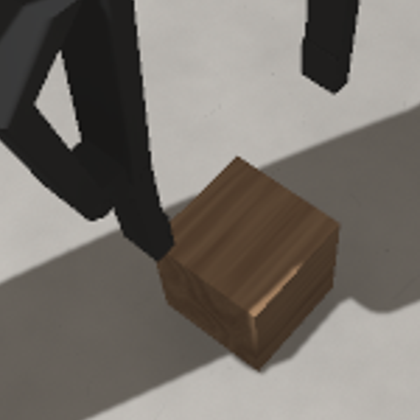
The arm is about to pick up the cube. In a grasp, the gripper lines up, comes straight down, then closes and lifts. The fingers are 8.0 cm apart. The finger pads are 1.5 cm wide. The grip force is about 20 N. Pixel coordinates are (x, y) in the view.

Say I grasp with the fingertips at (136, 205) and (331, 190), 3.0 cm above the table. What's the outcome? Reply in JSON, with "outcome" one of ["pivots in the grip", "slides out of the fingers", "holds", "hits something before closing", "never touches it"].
{"outcome": "slides out of the fingers"}
